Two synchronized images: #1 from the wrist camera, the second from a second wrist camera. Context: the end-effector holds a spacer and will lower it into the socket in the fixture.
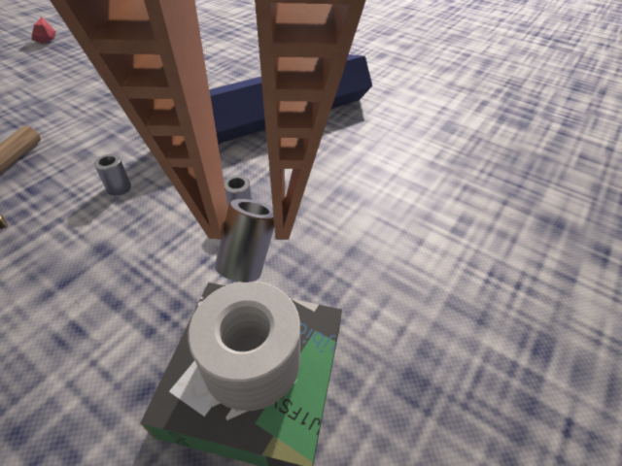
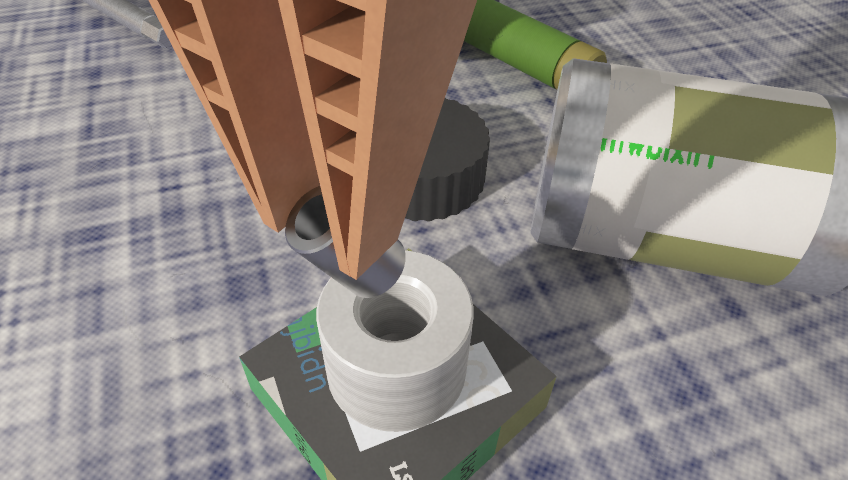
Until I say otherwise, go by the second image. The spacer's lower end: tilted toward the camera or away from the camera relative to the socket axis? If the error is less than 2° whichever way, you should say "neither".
Away
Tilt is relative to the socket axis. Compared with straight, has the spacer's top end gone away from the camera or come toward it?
Toward
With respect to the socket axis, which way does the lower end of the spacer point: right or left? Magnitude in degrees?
Right, 28.7°
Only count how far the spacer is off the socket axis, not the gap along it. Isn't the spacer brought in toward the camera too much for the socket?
Yes
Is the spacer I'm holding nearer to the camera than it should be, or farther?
It's nearer than it should be.
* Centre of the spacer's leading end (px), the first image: x=238, y=269
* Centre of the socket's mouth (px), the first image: x=244, y=325
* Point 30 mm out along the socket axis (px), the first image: x=228, y=250
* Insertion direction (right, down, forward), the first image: [-0.02, 0.68, 0.74]
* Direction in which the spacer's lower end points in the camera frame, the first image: [-0.29, 0.89, 0.34]
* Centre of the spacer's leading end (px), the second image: x=374, y=265
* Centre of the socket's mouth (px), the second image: x=395, y=307
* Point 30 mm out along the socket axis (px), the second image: x=392, y=182
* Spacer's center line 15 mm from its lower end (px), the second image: x=318, y=218
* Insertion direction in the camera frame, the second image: [-0.02, 0.68, 0.74]
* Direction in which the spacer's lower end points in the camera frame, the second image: [0.45, 0.45, 0.77]
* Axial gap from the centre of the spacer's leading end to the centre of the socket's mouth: 16.7 mm
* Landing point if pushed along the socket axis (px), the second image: x=378, y=327
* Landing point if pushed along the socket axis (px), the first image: x=245, y=307
